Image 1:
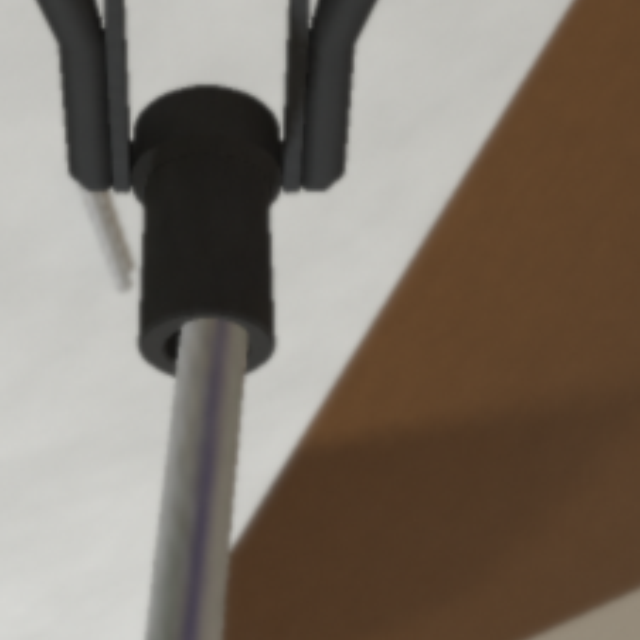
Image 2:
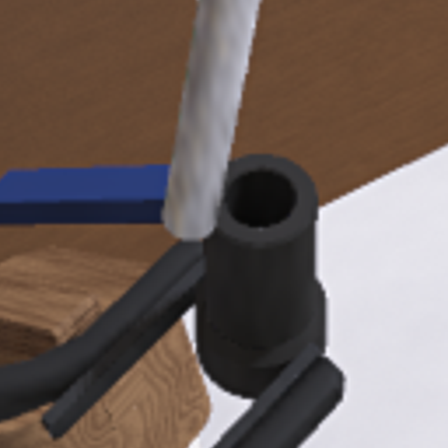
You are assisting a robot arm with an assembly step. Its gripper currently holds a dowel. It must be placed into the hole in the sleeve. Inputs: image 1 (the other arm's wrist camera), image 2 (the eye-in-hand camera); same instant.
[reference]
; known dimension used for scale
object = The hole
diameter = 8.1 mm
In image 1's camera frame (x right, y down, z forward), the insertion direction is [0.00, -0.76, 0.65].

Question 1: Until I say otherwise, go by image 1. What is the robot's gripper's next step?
Swing the dowel's back end 6° right and 6° towards the camera, pivoting on its leading end. Move the dowel 9.8 mm away from the camera. Then slide it straight in.

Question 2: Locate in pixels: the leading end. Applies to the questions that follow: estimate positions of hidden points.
(214, 333)

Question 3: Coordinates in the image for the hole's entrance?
(206, 349)

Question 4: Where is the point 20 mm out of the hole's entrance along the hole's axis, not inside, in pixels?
(206, 550)

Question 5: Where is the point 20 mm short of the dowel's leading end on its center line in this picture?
(191, 562)

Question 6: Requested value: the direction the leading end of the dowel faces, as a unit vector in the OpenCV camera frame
[0.10, -0.82, 0.56]

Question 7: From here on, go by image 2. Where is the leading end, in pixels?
(189, 217)

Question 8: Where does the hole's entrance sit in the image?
(260, 197)

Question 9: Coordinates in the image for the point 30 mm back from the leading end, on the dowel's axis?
(225, 22)

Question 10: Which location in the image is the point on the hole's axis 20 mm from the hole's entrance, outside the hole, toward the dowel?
(259, 74)

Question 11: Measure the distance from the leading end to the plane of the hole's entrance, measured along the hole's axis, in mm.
4.3 mm

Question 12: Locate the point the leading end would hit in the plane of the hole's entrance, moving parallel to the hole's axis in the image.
(190, 242)

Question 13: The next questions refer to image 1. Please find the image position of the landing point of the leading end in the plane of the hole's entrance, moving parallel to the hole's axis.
(214, 293)
